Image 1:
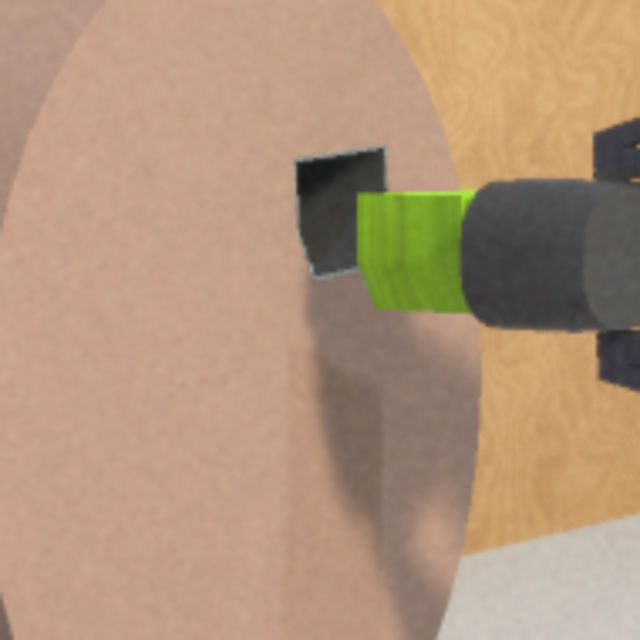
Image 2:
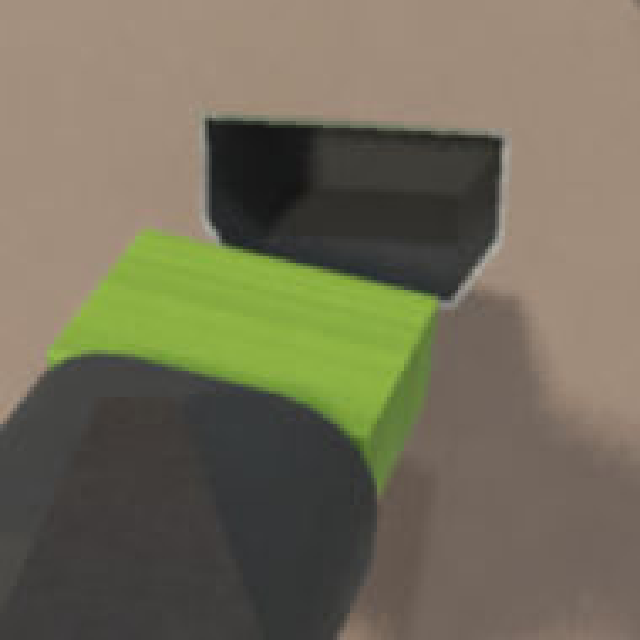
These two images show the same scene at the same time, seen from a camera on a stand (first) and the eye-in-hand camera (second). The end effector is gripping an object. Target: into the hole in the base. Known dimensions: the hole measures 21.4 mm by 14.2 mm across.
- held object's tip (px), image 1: (414, 249)
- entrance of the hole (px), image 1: (343, 212)
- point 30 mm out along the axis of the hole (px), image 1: (561, 212)
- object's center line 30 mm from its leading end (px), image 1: (611, 256)
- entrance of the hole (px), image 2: (352, 213)
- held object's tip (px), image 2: (283, 344)
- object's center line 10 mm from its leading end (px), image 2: (234, 424)
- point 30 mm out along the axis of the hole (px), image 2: (302, 456)
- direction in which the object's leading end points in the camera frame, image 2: [0.29, -0.48, 0.83]
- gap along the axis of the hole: 12 mm
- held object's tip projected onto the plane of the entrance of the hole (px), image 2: (303, 258)
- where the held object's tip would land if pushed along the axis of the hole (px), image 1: (330, 249)
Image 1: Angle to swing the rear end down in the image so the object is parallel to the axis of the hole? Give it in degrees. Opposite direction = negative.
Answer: -1
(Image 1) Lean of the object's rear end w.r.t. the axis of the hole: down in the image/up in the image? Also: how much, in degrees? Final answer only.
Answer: down, 1°
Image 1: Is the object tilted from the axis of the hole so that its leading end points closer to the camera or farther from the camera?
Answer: farther
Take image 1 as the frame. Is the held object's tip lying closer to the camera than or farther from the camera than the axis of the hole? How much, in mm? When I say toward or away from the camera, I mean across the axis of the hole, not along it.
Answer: closer, 3 mm
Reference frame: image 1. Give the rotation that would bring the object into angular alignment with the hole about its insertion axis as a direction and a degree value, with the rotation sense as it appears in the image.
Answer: anticlockwise 4 deg
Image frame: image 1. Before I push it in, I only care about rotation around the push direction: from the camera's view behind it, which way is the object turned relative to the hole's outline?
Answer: Clockwise
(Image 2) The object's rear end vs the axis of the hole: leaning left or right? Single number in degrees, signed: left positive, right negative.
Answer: 11
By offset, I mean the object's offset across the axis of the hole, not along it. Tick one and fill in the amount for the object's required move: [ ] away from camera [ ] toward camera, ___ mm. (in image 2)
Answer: Toward camera, 5 mm
